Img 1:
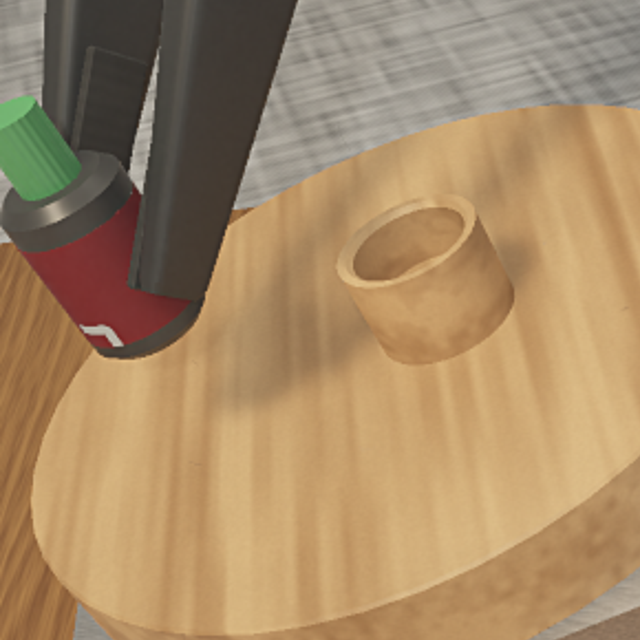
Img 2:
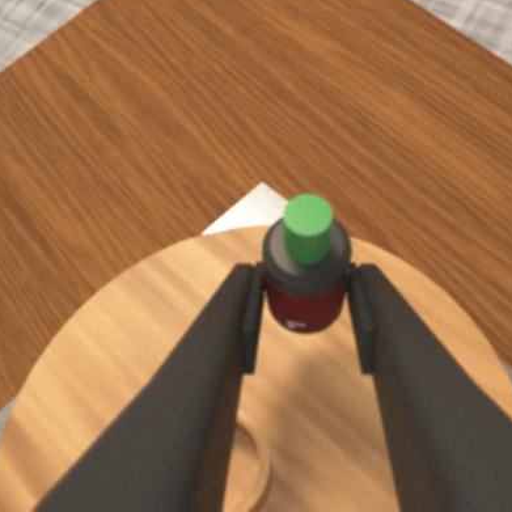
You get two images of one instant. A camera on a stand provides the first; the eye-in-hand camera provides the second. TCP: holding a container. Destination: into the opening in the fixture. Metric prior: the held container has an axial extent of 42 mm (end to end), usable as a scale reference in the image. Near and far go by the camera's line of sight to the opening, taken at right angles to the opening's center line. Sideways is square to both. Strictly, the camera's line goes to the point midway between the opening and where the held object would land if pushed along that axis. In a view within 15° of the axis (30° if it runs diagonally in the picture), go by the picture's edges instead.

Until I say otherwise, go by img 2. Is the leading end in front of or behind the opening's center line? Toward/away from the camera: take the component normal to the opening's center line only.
behind
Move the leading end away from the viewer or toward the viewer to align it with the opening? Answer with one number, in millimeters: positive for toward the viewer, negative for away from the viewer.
33.0
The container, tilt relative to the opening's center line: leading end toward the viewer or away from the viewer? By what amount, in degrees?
0°
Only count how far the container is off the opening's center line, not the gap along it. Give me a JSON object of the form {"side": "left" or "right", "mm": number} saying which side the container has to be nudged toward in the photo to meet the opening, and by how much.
{"side": "left", "mm": 28.6}
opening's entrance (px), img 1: [406, 239]
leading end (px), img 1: [156, 327]
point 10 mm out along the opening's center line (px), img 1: [380, 192]
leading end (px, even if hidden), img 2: [305, 300]
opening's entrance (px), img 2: [214, 462]
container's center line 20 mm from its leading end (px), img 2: [306, 264]
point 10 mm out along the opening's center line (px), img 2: [208, 453]
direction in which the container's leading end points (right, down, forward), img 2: [-0.01, 0.57, 0.82]
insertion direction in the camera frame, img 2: [-0.01, 0.57, 0.82]
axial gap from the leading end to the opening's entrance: 7.4 mm
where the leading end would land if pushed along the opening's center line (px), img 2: [305, 311]
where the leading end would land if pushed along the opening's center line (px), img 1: [179, 359]
